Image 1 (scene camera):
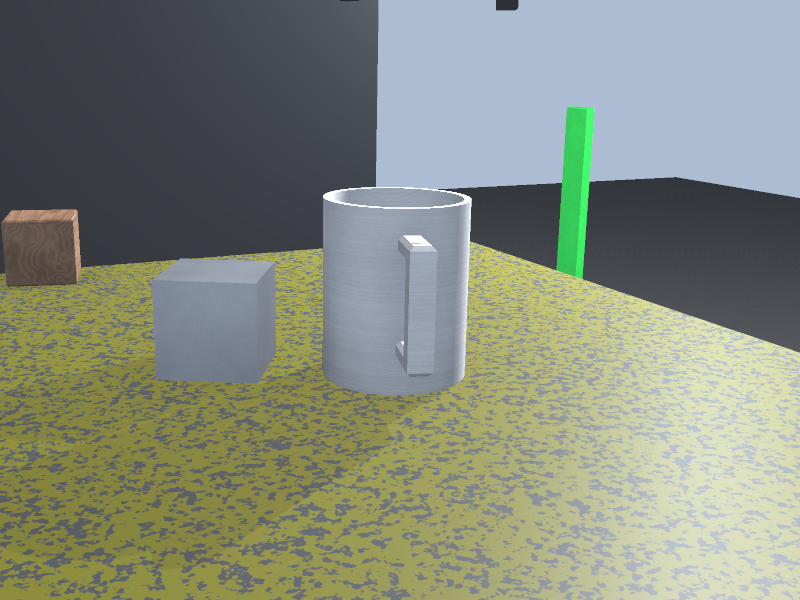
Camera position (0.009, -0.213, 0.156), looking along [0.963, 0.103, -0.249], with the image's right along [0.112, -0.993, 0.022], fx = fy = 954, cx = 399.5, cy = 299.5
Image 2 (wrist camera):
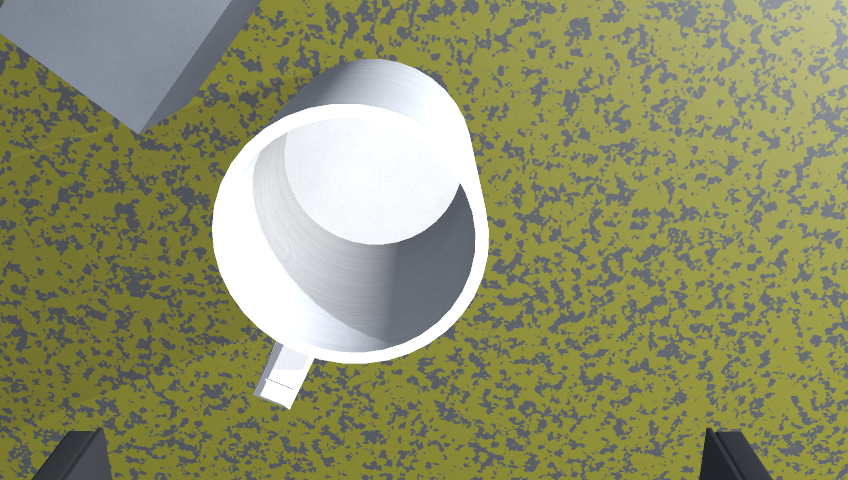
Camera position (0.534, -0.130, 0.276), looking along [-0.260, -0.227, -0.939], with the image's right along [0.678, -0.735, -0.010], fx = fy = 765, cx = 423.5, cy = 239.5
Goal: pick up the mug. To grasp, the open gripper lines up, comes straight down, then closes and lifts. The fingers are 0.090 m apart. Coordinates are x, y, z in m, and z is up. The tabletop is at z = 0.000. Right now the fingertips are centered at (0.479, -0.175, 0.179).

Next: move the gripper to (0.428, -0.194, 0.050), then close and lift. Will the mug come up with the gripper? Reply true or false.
true

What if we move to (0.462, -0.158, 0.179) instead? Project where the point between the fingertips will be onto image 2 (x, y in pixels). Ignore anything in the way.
(245, 460)

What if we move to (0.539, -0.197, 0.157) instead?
(750, 226)

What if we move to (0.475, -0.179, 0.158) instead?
(407, 411)

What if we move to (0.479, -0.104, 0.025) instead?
(254, 34)

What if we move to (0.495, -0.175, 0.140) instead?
(467, 284)

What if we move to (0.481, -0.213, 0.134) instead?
(548, 426)
